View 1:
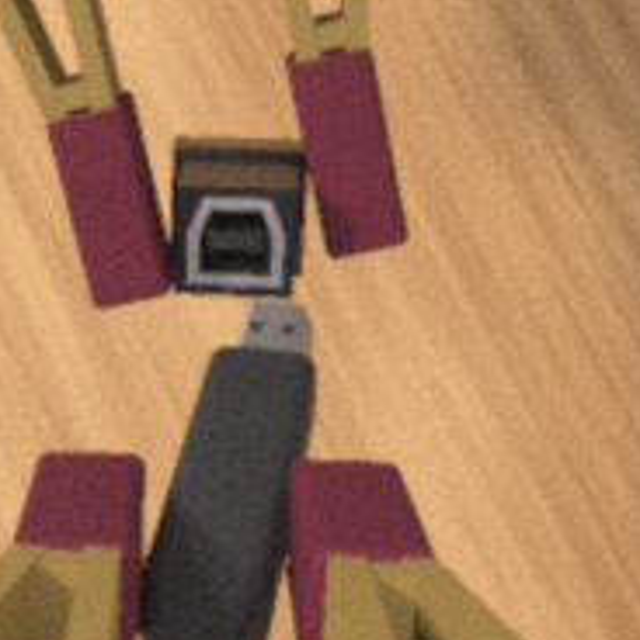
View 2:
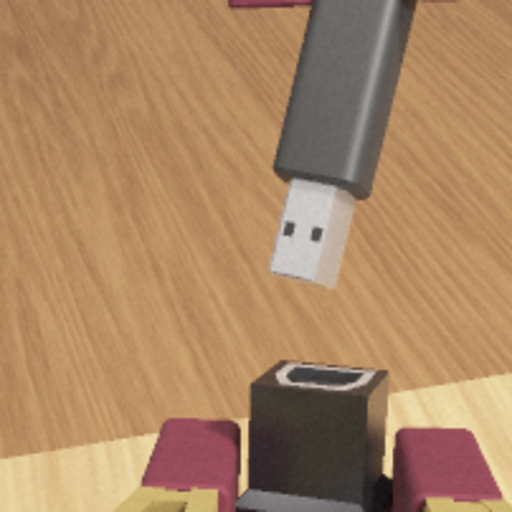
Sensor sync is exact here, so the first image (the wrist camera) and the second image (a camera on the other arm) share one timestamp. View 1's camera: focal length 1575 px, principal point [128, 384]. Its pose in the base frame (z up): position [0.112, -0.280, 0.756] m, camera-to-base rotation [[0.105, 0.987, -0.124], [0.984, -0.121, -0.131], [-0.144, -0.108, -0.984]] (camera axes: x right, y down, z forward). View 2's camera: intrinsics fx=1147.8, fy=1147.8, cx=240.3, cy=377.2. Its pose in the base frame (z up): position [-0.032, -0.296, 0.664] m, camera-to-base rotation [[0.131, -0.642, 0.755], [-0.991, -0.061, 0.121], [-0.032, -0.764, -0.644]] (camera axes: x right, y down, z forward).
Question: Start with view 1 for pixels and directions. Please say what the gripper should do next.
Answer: Swing the gripped part's tail end 8° to the right and 15° toward the viewer, pivoting on its leading end. Move the gripped part 5.1 mm to the left and 7.2 mm toward the viewer. Then slide it straight in.
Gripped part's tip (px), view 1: [278, 328]
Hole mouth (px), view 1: [235, 242]
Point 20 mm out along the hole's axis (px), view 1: [231, 290]
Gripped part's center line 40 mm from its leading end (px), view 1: [217, 559]
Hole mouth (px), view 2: [322, 377]
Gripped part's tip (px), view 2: [298, 280]
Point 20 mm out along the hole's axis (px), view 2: [330, 210]
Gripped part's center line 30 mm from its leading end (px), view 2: [354, 45]
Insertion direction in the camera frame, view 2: [-0.03, 0.97, 0.24]
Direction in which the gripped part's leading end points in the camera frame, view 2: [-0.23, 0.97, 0.03]
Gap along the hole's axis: 10.3 mm
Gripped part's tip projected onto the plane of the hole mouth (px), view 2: [295, 360]
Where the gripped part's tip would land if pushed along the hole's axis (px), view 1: [277, 301]

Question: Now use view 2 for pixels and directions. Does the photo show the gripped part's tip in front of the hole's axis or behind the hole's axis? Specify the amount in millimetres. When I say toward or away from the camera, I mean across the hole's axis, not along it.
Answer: Behind, 8.2 mm

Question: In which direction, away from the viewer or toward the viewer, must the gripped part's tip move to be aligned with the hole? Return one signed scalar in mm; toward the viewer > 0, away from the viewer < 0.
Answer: 8.2
